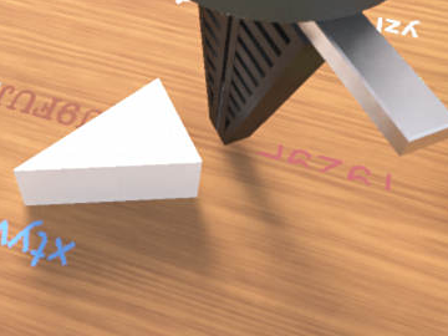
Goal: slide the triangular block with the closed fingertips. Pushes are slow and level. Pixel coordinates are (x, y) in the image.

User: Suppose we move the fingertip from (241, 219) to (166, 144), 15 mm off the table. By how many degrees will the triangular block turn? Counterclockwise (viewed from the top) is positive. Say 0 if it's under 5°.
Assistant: 37
